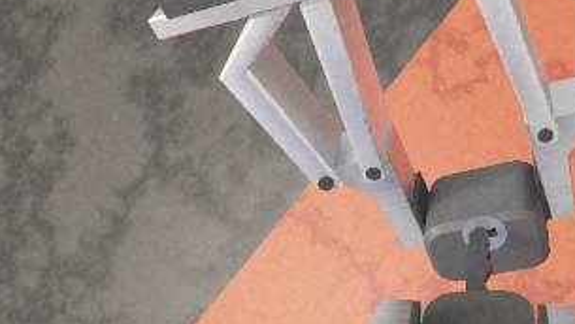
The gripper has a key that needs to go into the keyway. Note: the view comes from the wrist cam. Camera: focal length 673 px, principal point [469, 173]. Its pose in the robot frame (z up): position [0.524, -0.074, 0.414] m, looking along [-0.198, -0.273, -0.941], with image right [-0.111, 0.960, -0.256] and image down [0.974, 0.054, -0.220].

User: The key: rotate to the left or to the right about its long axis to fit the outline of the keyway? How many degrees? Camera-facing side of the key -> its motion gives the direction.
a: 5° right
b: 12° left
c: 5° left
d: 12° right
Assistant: b
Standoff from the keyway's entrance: 0.0020 m
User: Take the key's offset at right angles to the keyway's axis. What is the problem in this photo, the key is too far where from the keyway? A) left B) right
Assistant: A
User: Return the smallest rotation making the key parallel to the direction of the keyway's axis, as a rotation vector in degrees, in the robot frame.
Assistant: [0, 0, 0]
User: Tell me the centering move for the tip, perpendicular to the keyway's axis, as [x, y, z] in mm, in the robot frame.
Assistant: [2.1, 0.6, -2.4]
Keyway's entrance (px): [484, 234]
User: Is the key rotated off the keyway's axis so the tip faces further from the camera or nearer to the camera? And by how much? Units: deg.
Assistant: 0°
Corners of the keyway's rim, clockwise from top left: [471, 232], [495, 227], [498, 235], [474, 240]
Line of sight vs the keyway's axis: 39°
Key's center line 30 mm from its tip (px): [479, 305]
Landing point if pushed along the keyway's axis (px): [481, 225]
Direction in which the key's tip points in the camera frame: [0.03, -0.56, 0.83]
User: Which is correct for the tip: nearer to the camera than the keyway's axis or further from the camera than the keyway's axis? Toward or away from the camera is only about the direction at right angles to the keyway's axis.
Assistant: Nearer
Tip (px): [481, 230]
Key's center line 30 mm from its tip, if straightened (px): [479, 305]
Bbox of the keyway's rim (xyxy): [471, 227, 498, 240]
